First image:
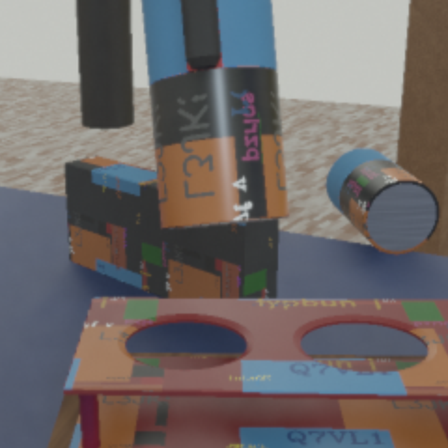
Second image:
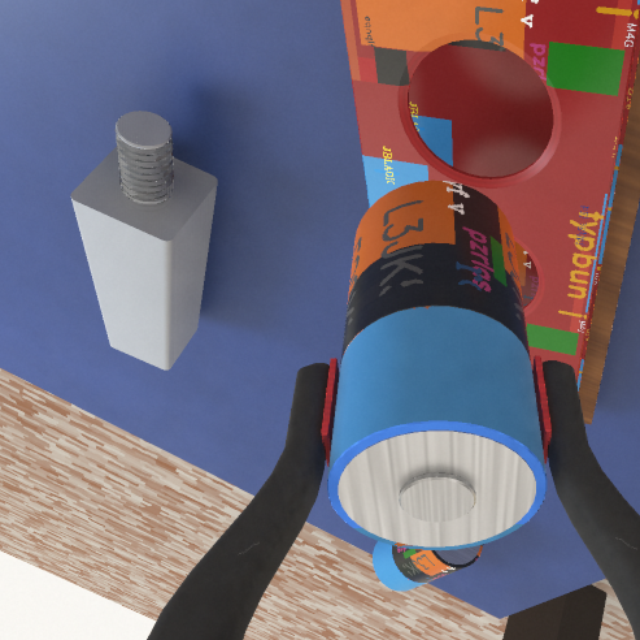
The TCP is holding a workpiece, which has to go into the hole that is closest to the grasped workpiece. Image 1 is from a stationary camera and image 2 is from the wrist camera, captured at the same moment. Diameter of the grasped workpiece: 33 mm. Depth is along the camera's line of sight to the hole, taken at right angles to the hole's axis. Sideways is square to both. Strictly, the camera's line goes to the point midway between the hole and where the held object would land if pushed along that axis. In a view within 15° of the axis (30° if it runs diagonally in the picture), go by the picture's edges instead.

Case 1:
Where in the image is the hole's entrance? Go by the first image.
(185, 340)

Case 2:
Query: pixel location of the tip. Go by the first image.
(224, 223)

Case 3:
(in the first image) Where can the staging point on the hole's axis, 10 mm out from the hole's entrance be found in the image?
(185, 306)

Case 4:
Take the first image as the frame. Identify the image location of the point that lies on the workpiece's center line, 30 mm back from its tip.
(215, 107)

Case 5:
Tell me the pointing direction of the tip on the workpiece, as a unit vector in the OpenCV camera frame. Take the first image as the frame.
[0.09, 0.99, 0.07]

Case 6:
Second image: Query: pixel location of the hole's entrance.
(477, 117)

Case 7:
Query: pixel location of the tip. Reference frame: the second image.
(434, 250)

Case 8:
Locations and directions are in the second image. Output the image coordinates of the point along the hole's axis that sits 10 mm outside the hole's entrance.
(465, 142)

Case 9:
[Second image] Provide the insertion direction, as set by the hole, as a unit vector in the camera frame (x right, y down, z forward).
[0.29, -0.76, 0.58]

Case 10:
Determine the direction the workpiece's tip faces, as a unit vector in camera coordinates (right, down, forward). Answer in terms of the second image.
[-0.02, -0.73, 0.68]

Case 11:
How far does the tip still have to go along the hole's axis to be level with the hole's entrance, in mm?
33.3 mm

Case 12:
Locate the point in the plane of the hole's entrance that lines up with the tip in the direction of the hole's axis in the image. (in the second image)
(477, 157)

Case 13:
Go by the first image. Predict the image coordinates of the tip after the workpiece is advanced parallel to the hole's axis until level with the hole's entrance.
(223, 340)

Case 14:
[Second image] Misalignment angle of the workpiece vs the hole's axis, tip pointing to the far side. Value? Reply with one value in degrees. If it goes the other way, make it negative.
12.1

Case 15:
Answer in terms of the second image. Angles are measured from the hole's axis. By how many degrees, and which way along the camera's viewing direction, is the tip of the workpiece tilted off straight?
12.1° away from the camera

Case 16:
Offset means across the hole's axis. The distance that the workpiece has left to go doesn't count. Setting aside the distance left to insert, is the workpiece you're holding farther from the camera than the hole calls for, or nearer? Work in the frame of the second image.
Farther

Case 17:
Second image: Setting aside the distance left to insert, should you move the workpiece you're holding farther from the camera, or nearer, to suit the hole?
Nearer

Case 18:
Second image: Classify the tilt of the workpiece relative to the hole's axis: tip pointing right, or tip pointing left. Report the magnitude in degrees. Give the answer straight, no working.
left, 14.7 degrees

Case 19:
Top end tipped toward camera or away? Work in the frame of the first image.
away

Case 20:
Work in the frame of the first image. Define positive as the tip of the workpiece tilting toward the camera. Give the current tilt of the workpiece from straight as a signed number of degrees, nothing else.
18.3
